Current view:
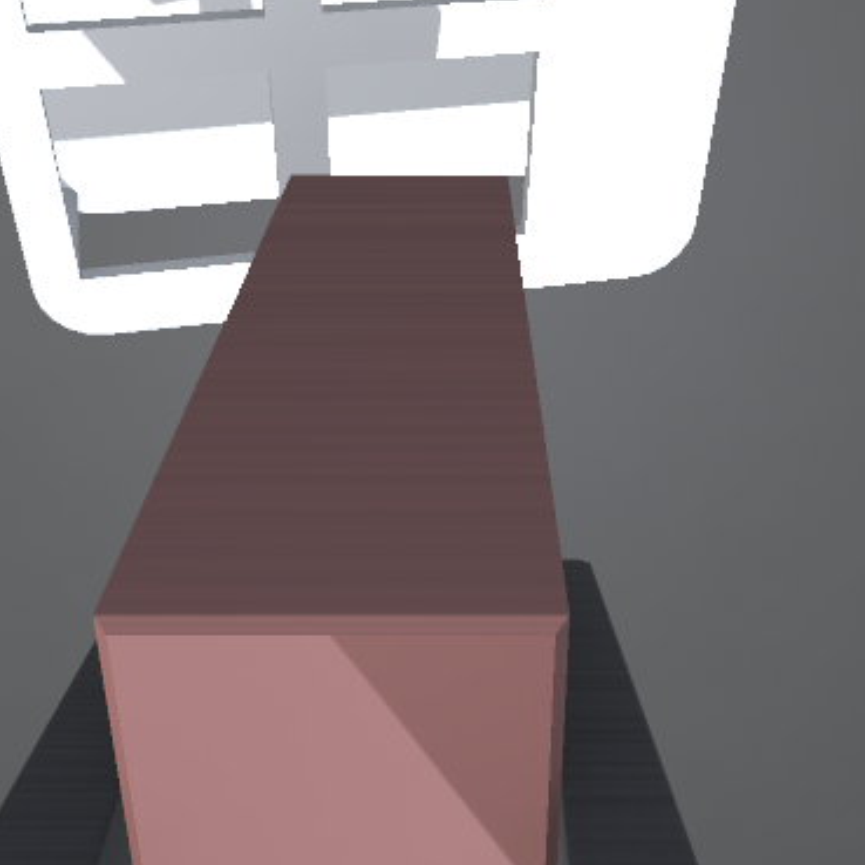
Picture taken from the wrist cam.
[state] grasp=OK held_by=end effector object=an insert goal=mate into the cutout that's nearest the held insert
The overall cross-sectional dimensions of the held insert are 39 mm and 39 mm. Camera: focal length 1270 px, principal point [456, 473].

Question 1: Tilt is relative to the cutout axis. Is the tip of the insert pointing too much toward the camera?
No
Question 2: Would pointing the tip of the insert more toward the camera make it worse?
No
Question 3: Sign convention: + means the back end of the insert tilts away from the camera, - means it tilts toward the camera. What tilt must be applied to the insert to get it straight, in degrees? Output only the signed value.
+19
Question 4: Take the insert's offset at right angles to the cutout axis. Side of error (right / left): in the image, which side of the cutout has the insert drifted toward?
Left
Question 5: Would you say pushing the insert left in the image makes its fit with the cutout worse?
Yes
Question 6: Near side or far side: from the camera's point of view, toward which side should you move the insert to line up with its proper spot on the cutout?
Near side
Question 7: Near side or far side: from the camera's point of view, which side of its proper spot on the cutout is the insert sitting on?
Far side
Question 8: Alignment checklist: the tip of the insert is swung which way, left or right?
right
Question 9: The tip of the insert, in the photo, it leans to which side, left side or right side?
right
